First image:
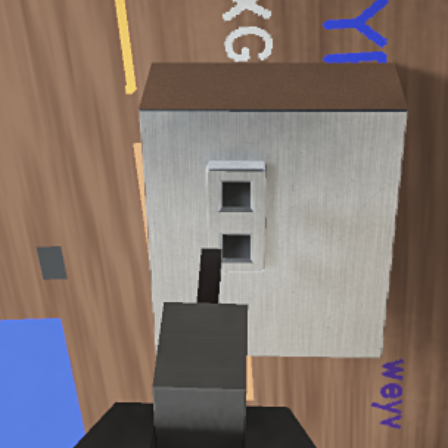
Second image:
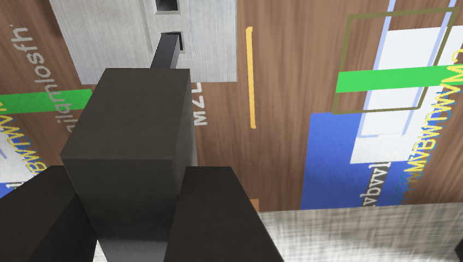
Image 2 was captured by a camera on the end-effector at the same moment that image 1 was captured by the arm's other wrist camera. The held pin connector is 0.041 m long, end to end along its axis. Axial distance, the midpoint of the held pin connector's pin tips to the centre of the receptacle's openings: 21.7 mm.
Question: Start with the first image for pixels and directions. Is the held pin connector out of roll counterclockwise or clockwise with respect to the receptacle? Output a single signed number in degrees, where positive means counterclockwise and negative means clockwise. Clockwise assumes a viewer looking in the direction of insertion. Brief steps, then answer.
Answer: Across its tip, its midline runs from (201, 283) to (221, 284)
Matched to the receptacle, that would run from (201, 284) to (221, 284)
So it's rolled about 1° clockwise
=> -1

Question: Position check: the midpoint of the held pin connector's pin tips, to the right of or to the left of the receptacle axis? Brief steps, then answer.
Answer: Tip at (211, 284), receptacle at (236, 222)
Gap along the axis ≈ 21.7 mm
Pushed straight in, it lands at (216, 223)
Its miss has a component of 19.1 px left
Scale that way ≈ 5.0 px/mm
Offset = 19.1 / 5.0 = 3.8 mm
=> Left

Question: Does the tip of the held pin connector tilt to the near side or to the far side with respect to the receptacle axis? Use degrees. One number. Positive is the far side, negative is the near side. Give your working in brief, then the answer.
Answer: Tip at (211, 284)
30 mm back along its center line: (203, 399)
If it were straight, that would be at (201, 392)
The difference has a component of 6.8 px to the far side
At about 4.9 px/mm, that's 6.8 / 4.9 = 1.4 mm
Its back end leans asin(1.4 / 30) = 3° that way, so its tip points to the near side
=> -3
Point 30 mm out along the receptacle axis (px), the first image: (231, 310)
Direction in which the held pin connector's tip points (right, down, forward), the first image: [0.04, -0.61, 0.79]
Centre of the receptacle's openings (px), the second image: (168, 23)
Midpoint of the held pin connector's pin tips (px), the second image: (173, 66)
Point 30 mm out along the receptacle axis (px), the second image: (151, 89)
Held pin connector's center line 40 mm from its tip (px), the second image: (137, 215)
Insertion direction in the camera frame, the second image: [-0.01, -0.69, 0.72]
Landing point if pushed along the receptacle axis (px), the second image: (182, 22)
